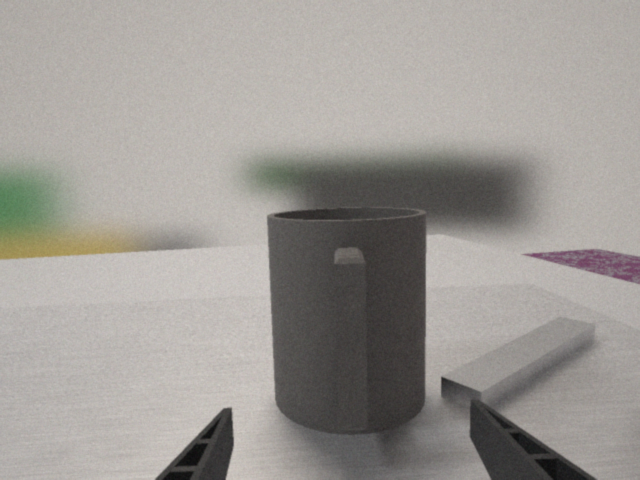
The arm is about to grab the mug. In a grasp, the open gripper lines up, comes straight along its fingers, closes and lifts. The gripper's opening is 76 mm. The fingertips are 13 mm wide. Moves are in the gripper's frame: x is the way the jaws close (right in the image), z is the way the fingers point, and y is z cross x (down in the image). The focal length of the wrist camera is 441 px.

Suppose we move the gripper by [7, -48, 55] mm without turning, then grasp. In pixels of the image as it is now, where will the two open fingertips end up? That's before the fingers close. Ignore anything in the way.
[266, 250] and [443, 245]

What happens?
It's held firmly, and lifts cleanly.

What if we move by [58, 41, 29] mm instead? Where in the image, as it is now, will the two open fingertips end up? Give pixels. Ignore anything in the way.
[397, 475] and [586, 469]

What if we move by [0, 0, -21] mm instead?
[219, 467] and [496, 457]
